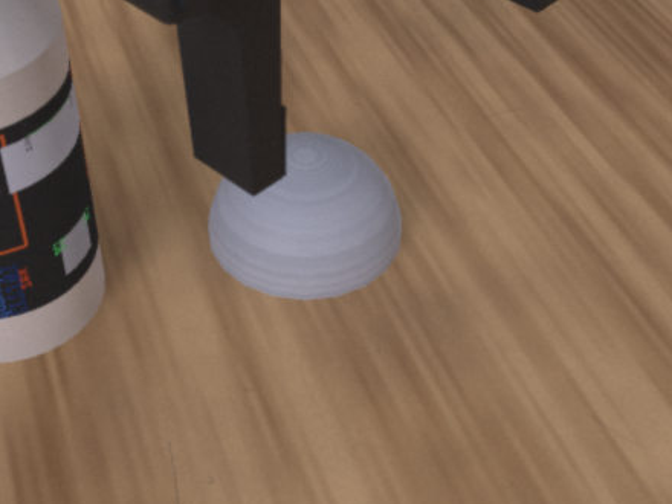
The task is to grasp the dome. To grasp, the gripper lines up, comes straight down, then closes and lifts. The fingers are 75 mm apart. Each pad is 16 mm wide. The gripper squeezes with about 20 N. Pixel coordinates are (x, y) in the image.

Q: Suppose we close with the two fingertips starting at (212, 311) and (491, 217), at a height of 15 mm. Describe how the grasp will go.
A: The fingers miss it, and close on air.
